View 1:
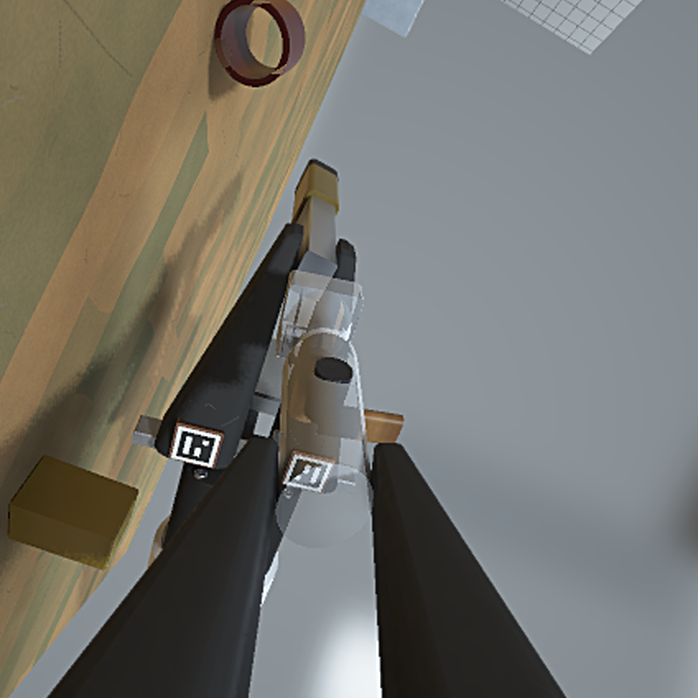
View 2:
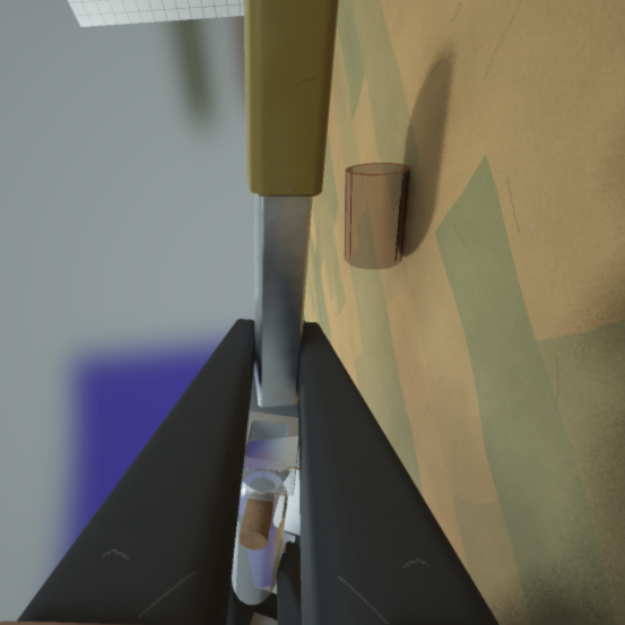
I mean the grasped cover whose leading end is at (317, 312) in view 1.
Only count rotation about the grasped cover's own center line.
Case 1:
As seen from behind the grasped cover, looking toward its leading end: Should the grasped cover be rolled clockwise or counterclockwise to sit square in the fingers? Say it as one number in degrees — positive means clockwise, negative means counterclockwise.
-11.6

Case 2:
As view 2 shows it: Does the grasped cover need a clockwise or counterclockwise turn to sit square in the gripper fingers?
Clockwise

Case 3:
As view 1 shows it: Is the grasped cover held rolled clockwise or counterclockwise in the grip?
Clockwise

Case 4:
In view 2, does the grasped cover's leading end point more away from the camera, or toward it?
Toward
